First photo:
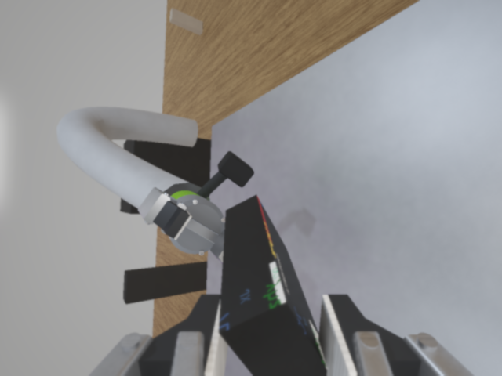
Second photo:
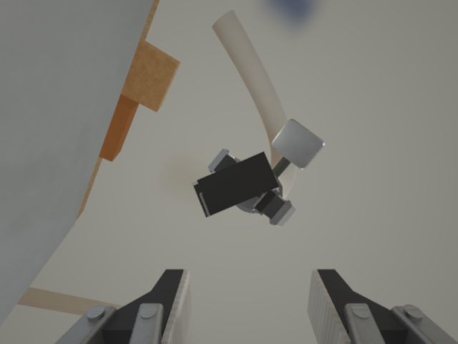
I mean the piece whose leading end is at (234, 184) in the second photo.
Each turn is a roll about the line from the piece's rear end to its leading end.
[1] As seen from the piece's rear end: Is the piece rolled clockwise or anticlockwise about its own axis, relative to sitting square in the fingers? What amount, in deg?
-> 27 degrees anticlockwise
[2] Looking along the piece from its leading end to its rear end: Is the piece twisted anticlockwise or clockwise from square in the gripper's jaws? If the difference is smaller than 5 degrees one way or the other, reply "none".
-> Clockwise
